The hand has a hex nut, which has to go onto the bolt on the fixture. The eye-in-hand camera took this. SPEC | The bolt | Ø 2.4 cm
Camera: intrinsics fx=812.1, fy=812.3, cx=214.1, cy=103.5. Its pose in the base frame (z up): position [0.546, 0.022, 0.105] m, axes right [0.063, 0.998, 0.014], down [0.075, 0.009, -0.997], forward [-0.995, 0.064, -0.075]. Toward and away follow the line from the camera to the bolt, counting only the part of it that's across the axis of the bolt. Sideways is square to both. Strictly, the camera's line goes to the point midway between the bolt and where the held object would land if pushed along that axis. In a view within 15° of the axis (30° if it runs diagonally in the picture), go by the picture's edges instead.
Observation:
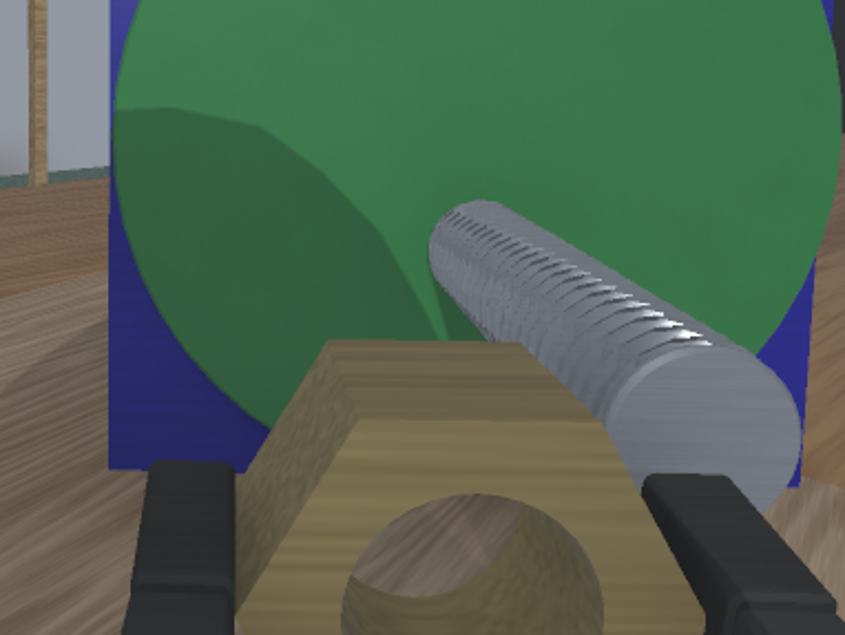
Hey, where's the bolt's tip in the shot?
(705, 443)

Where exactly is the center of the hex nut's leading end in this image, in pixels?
(417, 498)

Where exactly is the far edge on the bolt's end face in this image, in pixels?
(759, 514)

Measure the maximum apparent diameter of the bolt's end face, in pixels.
188

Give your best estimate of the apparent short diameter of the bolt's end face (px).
176

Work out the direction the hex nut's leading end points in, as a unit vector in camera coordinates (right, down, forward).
[0.00, -0.07, 1.00]

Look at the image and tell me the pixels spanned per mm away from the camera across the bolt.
8.2

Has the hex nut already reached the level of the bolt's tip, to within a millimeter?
yes

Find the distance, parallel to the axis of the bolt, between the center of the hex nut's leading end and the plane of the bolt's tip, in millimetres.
0.7 mm

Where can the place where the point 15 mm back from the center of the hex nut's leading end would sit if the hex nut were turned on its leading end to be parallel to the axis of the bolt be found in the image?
(451, 582)

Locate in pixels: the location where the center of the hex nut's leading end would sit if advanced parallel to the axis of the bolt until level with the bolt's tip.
(416, 494)

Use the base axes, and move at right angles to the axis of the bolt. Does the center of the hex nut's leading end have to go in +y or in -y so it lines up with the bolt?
+y

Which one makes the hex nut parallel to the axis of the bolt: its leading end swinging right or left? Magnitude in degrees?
1 degree right

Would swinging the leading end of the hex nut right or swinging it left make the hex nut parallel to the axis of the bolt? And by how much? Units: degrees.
1 degree right

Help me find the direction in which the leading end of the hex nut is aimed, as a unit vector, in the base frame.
[-1.00, 0.06, 0.00]

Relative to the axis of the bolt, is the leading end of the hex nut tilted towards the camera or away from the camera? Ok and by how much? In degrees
1 degree towards

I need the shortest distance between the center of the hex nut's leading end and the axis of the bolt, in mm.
34.3
